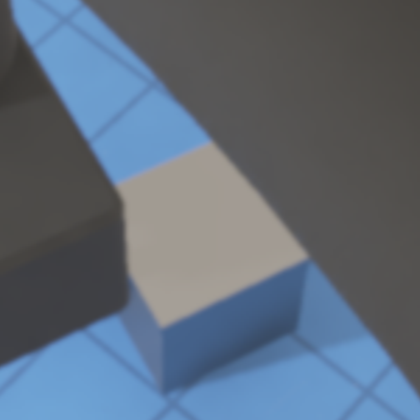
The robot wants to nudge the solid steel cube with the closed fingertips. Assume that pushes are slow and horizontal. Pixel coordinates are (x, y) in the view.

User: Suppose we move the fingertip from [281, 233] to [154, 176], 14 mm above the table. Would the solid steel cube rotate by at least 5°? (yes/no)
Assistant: yes
